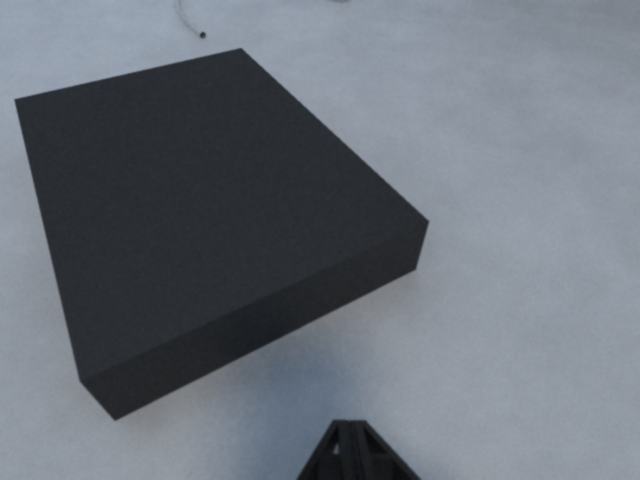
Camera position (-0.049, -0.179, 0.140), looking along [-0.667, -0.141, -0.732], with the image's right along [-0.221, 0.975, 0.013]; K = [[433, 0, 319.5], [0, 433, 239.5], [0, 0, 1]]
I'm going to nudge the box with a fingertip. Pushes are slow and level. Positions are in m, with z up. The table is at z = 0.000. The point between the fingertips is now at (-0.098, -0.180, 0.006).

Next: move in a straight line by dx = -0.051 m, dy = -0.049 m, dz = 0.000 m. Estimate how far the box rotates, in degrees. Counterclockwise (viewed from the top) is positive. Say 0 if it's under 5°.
0

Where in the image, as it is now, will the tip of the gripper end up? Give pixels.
(250, 270)
